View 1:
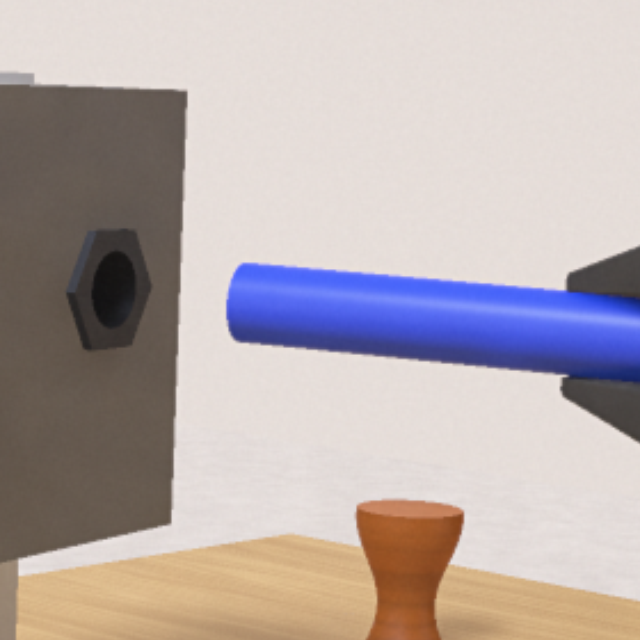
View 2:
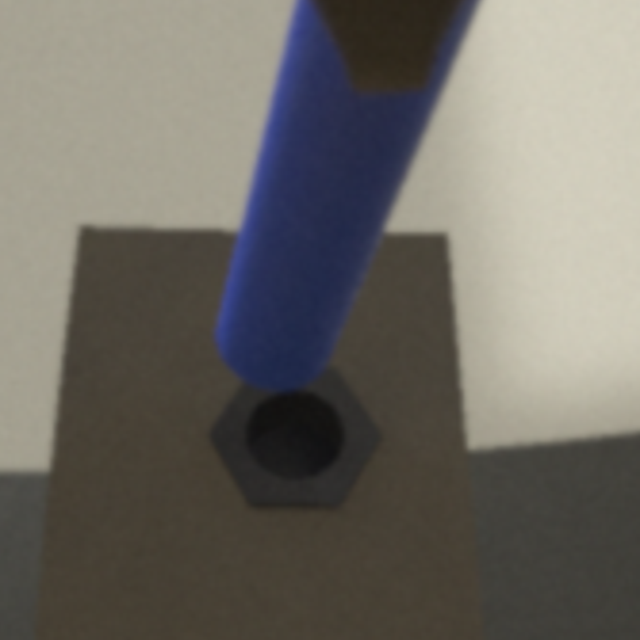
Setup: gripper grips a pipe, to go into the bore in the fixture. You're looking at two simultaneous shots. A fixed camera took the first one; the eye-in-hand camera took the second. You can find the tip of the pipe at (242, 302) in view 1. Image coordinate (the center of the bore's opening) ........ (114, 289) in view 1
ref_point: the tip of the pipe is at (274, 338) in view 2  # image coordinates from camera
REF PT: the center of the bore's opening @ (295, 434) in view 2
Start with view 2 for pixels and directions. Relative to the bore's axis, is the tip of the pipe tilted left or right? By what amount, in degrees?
Left, 8 deg
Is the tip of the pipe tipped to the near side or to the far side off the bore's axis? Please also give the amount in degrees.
Far side, 1 deg
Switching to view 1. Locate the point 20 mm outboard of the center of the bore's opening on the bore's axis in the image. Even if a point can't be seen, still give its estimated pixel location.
(193, 296)
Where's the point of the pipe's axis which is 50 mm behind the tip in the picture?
(476, 324)
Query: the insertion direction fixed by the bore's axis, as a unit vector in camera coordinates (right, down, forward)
[-0.85, -0.07, 0.52]
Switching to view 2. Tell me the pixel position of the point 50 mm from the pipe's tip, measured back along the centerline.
(345, 123)
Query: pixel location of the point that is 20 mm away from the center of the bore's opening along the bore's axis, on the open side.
(297, 382)
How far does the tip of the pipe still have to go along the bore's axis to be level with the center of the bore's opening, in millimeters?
34.0 mm
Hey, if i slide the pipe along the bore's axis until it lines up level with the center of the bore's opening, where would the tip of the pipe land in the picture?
(274, 433)
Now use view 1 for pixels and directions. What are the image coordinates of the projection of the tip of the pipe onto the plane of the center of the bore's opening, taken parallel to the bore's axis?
(105, 289)
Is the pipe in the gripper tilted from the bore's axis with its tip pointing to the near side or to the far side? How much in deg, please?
Near side, 8 deg
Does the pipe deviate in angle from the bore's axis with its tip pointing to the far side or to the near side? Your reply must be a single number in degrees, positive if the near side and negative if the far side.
8
